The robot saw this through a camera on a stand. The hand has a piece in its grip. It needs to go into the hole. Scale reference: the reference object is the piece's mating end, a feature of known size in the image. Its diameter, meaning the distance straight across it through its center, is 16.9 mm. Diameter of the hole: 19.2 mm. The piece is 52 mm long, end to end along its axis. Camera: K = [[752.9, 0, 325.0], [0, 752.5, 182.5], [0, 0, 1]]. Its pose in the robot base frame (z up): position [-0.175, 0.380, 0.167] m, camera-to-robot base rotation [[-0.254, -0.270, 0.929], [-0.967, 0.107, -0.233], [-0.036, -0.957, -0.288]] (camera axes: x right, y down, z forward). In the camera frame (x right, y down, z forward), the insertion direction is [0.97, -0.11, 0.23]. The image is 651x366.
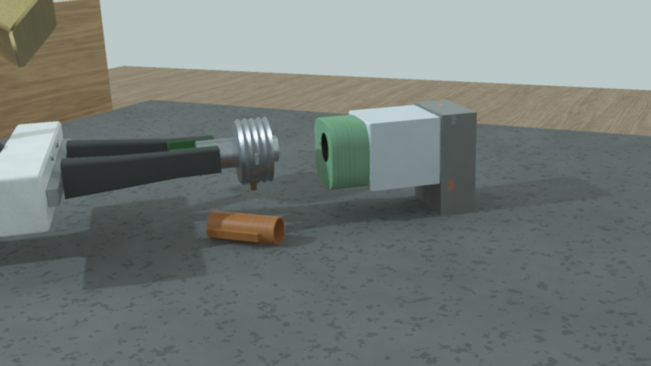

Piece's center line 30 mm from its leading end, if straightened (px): (230, 153)
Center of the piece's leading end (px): (276, 148)
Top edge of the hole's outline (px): (323, 132)
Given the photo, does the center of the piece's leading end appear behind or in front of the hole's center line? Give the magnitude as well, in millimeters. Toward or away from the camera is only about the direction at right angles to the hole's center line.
Can't tell exactly from this view: somewhere between 8.0 mm behind and 20.0 mm behind. A closer look or another angle would help.
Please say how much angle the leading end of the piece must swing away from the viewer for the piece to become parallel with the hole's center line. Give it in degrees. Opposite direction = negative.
0.0
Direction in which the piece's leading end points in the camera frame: [0.97, -0.11, 0.23]
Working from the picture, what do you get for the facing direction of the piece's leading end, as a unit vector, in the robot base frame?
[0.00, -1.00, 0.00]
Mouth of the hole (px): (324, 147)
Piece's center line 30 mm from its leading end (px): (230, 153)
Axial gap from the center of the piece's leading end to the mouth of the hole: 29.0 mm
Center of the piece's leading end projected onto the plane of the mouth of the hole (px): (320, 144)
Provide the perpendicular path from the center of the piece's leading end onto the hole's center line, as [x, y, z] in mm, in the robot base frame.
[-12.1, 0.0, 0.8]
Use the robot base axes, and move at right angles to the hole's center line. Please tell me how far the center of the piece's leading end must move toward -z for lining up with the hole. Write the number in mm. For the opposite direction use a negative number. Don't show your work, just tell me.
-0.8
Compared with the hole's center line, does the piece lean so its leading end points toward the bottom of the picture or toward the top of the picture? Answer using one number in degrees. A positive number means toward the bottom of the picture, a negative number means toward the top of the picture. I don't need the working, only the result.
0.0
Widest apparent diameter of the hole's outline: 30 px
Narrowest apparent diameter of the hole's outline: 7 px
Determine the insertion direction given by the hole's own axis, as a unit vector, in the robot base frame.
[0.00, -1.00, 0.00]
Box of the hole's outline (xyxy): [321, 132, 328, 162]
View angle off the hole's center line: 76.3°
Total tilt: 0.0°
